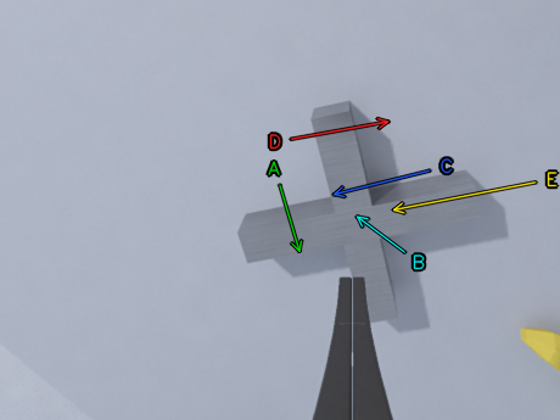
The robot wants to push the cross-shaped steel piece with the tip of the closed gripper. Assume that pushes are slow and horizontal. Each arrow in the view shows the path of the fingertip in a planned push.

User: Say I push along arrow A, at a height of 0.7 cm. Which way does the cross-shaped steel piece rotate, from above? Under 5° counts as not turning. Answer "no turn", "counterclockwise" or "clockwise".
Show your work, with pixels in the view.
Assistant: The push goes from [279, 185] to [299, 251].
In the view, it goes mostly down.
The center of mass is at [357, 216].
The push's line passes left of the center of mass.
Pushing down, left of the center of mass, turns it counterclockwise.
Answer: counterclockwise
